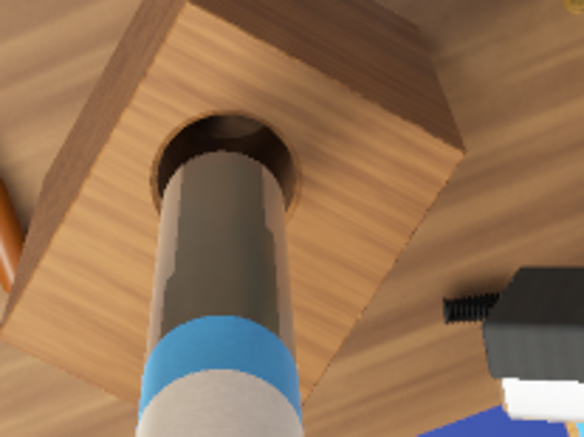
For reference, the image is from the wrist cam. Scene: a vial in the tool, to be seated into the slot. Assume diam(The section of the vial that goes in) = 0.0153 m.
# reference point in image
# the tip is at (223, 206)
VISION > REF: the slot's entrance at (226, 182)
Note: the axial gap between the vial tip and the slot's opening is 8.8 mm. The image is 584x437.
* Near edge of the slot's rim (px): (227, 116)
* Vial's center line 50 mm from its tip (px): (220, 389)
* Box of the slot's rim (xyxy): [157, 116, 295, 246]
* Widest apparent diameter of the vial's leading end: 110 px
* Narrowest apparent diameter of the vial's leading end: 102 px
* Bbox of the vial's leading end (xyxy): [168, 154, 277, 256]
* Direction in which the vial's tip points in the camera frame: [-0.01, -0.37, 0.93]
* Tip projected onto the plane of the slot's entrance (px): (223, 182)
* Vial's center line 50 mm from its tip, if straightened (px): (220, 390)
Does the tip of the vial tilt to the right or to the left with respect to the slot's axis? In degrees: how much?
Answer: 0°
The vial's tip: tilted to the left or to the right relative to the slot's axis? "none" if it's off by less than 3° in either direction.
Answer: none
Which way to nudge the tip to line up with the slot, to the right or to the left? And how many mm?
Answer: 0 mm
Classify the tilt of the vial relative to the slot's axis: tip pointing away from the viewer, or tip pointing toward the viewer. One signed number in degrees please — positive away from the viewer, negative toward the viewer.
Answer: 0
